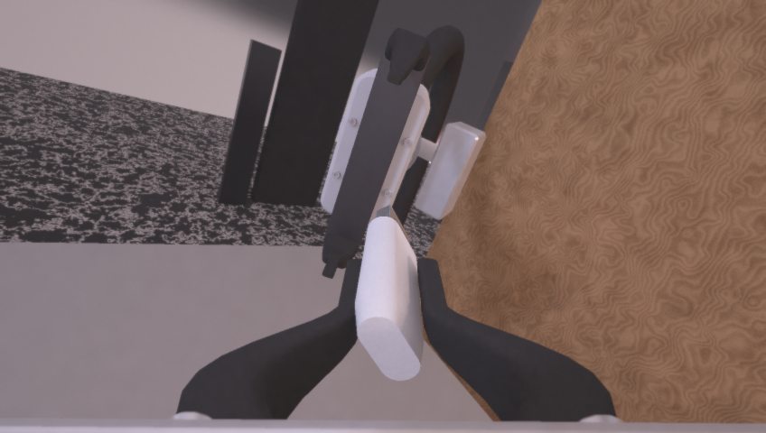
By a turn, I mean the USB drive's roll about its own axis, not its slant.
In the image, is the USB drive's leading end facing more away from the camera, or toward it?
away
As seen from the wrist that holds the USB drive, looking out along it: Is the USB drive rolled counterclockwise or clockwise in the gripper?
counterclockwise
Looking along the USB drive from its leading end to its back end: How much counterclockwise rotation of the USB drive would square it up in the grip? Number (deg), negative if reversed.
27
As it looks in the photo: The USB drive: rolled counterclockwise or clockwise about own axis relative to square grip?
counterclockwise
